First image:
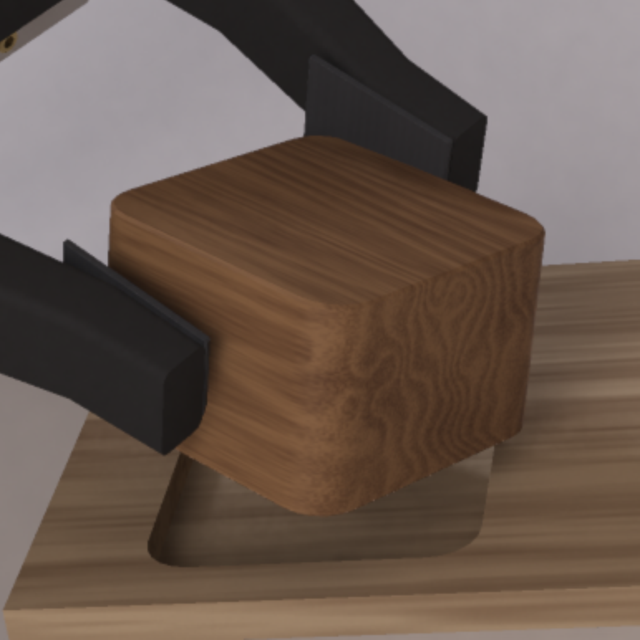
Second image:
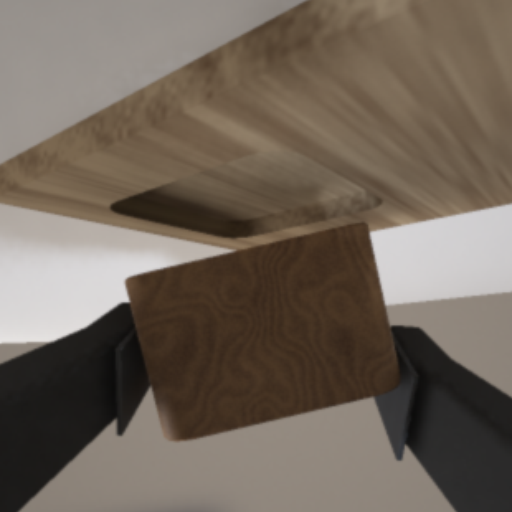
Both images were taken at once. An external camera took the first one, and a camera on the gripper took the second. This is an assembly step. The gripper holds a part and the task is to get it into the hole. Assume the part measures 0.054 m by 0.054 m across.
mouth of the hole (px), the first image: [328, 472]
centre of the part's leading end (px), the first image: [312, 413]
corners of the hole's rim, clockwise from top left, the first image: [199, 400], [504, 384], [477, 555], [137, 569]
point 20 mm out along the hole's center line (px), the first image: [312, 368]
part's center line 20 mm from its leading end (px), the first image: [321, 303]
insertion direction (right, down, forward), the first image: [0.14, 0.91, 0.39]
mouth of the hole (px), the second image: [251, 206]
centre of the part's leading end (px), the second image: [247, 255]
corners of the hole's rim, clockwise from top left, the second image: [95, 208], [282, 143], [392, 205], [235, 240]
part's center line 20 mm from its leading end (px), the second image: [264, 331]
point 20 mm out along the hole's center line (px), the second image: [256, 283]
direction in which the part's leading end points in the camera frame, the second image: [-0.23, -0.97, -0.07]
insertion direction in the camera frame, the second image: [-0.06, -1.00, 0.07]
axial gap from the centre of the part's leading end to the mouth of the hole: 12.6 mm
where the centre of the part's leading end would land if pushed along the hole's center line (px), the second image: [244, 207]
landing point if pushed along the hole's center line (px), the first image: [322, 478]
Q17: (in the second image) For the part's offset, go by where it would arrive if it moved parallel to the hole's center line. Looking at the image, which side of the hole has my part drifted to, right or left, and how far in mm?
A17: Left, 1.9 mm
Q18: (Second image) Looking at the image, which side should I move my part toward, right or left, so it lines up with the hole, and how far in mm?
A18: Right, 1.9 mm
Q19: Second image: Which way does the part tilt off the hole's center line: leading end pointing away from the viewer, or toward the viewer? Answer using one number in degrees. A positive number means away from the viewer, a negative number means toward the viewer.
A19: -8
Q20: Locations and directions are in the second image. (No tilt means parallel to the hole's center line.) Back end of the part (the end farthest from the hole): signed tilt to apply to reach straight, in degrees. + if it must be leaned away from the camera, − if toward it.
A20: -8°
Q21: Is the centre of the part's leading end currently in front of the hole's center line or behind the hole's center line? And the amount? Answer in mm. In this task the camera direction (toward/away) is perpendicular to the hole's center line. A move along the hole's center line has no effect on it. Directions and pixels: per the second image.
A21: 0.5 mm behind
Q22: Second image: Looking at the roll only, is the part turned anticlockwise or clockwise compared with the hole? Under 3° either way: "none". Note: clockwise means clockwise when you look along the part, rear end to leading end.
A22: clockwise
